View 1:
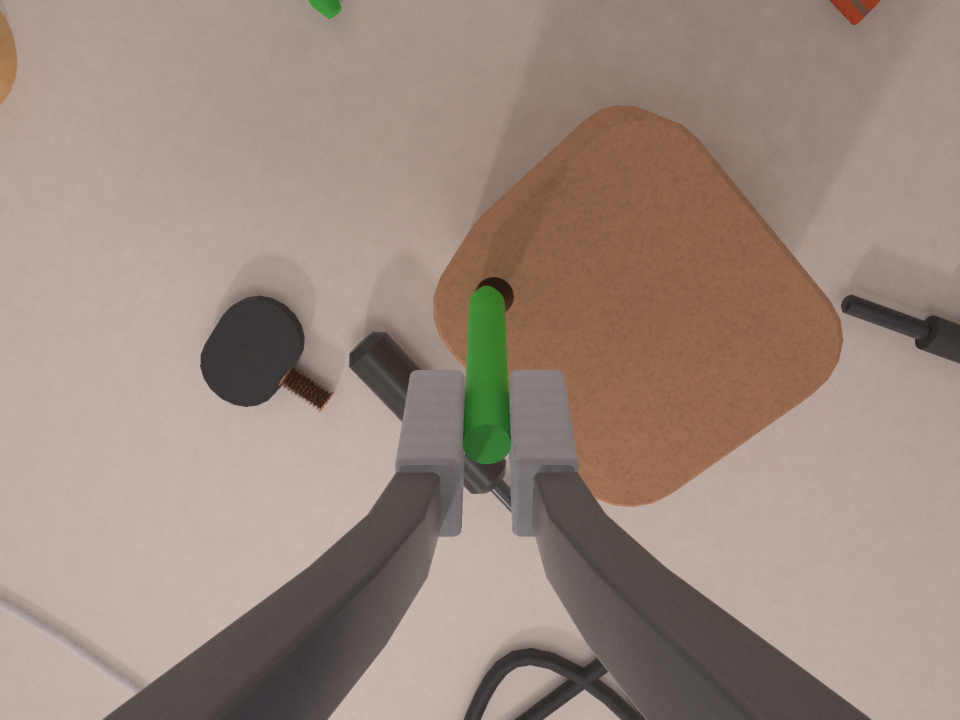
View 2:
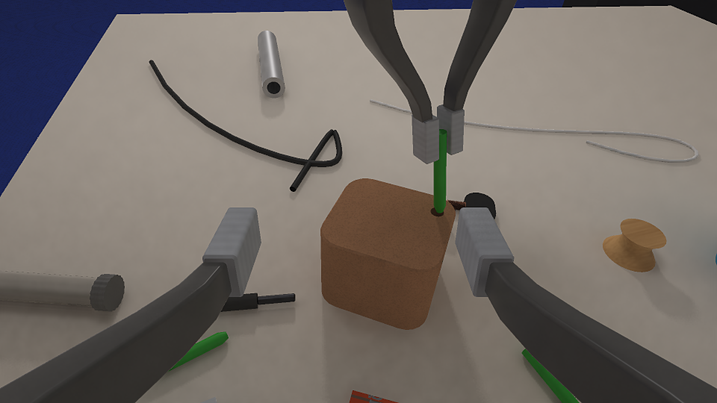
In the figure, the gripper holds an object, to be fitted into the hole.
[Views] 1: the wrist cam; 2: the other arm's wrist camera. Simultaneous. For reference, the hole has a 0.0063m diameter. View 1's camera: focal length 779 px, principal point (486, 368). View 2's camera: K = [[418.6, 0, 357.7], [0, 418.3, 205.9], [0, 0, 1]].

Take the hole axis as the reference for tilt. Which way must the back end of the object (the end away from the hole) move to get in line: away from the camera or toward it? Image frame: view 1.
Toward it
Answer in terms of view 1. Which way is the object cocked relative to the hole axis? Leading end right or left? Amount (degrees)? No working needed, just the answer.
Left, 8°
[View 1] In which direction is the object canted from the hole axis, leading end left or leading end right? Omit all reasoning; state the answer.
Left
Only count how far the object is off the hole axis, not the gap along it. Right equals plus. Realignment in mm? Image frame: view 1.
1.2 mm
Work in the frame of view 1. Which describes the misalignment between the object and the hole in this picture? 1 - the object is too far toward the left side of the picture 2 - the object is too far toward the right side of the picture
1
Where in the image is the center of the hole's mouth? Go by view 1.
(494, 296)
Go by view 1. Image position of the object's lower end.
(486, 294)
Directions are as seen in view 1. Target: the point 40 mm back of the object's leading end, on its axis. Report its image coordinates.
(486, 442)
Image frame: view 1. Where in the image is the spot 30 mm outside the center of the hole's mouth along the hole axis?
(473, 359)
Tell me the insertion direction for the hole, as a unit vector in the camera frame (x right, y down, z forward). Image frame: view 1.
[0.09, -0.35, 0.93]
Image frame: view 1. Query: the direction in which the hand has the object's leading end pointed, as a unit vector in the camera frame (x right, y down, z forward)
[0.00, -0.50, 0.86]
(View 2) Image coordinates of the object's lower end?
(439, 211)
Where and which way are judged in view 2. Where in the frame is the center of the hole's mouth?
(437, 211)
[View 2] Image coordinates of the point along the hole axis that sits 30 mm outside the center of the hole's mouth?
(449, 159)
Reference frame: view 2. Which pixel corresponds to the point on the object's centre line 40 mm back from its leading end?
(439, 132)
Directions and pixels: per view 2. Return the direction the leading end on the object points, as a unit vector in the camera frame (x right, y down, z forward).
[0.11, 0.81, 0.58]
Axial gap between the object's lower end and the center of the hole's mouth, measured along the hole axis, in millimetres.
0.5 mm
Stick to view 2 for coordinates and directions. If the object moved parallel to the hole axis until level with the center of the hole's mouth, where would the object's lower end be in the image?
(439, 211)
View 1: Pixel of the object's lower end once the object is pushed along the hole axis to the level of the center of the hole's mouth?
(487, 294)
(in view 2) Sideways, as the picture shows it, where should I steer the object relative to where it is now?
Further left
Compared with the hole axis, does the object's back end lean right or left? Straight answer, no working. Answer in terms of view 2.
Left
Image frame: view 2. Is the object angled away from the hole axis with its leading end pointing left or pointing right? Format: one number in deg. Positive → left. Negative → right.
-11
